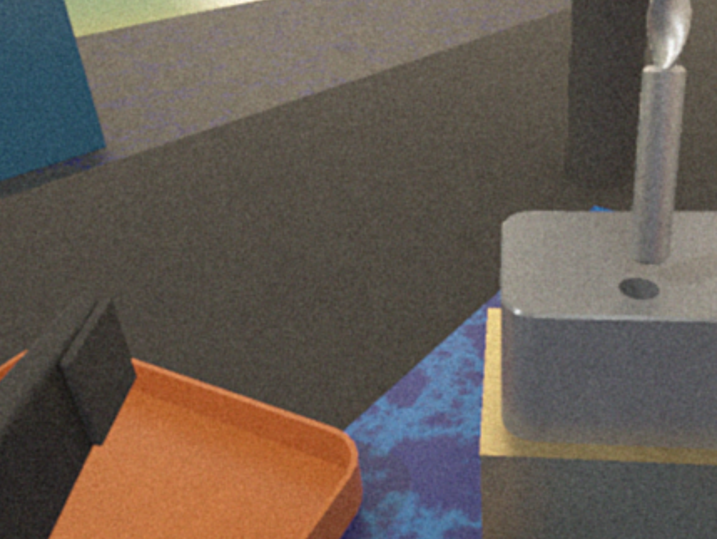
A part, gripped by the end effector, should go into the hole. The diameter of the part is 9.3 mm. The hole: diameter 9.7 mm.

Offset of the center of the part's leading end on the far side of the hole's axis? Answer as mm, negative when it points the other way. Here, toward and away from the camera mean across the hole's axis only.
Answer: 4

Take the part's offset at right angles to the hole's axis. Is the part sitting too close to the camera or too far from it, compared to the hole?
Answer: Too far

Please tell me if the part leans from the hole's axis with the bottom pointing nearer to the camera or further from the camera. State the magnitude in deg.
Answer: Nearer, 11 degrees

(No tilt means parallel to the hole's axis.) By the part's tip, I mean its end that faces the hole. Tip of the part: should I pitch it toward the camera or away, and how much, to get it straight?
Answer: Away, 11°

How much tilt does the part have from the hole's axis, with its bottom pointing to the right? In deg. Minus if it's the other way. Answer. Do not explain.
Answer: 1

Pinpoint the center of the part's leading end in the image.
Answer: (648, 259)

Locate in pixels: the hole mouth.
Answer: (638, 288)

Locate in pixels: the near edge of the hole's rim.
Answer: (637, 299)

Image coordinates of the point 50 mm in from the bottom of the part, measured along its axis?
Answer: (666, 49)

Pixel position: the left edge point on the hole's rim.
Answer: (618, 285)

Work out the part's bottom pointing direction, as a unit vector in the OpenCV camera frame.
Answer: [0.01, 0.96, 0.28]

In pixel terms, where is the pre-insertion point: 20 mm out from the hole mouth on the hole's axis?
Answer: (646, 216)

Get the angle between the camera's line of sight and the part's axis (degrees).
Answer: 71 degrees

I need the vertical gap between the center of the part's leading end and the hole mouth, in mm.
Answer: 6 mm

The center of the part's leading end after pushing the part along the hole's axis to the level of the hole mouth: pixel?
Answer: (646, 281)

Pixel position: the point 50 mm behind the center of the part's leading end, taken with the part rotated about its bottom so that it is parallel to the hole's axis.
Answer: (671, 57)
